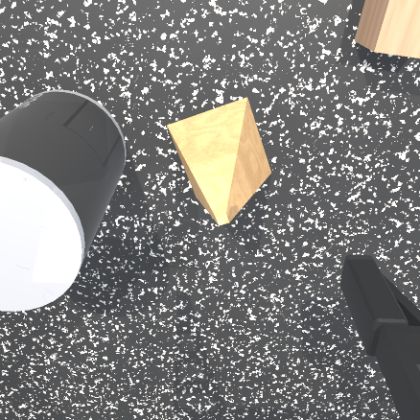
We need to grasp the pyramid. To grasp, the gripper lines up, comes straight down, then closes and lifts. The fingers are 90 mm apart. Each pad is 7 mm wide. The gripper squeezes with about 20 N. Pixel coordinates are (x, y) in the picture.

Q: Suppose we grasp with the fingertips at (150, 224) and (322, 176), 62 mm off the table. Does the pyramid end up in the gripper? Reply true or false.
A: true
